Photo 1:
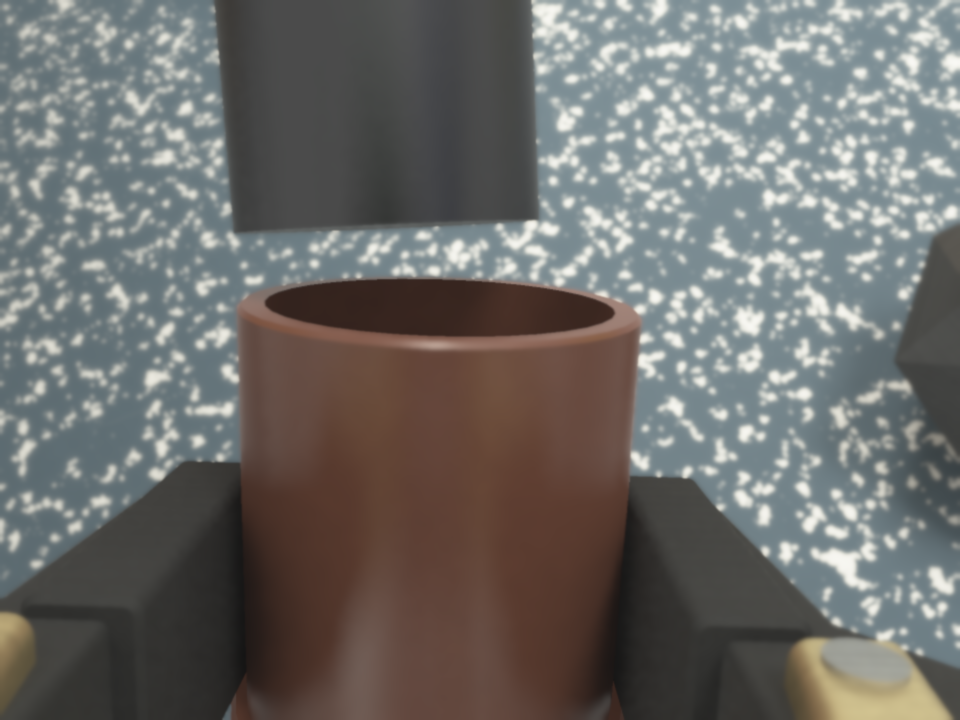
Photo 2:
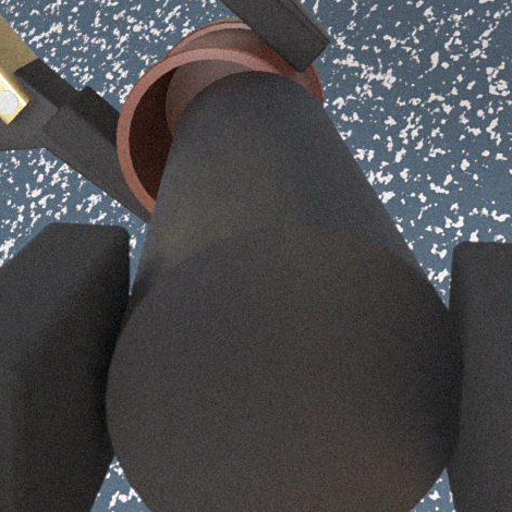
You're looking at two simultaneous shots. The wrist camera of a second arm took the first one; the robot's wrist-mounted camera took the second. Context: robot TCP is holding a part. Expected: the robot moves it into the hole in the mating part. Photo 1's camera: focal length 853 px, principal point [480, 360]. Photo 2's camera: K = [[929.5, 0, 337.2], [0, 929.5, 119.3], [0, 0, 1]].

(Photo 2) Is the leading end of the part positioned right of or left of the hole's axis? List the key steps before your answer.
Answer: Leading end at [255, 151], hole at [214, 143]
Gap along the axis ≈ 6.0 mm
Pushed straight in, it lands at [257, 144]
Its miss has a component of 43.9 px right
Scale that way ≈ 5.58 px/mm
Offset = 43.9 / 5.58 = 7.9 mm
Answer: right
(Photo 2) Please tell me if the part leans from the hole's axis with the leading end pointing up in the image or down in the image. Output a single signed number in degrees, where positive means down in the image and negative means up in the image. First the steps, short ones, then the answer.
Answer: Leading end at [255, 151]
50 mm back along its center line: [268, 240]
If it were straight, that would be at [219, 241]
The difference has a component of 0.2 px up in the image
At about 7.98 px/mm, that's 0.2 / 7.98 = 0.0 mm
Its back end leans asin(0.0 / 50) = 0° that way
Answer: 0
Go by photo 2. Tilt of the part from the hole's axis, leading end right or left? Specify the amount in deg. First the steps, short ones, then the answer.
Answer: Leading end at [255, 151]
50 mm back along its center line: [268, 240]
If it were straight, that would be at [219, 241]
The difference has a component of 48.5 px right
At about 8.32 px/mm, that's 48.5 / 8.32 = 5.8 mm
Its back end leans asin(5.8 / 50) = 7° that way, so its leading end points left
Answer: 7° left
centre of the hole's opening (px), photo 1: [441, 302]
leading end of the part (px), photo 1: [389, 227]
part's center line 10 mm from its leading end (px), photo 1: [382, 117]
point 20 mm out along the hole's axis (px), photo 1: [447, 65]
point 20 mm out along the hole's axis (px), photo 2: [197, 170]
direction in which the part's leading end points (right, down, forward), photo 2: [-0.12, -0.18, 0.98]
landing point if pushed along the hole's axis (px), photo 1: [388, 290]
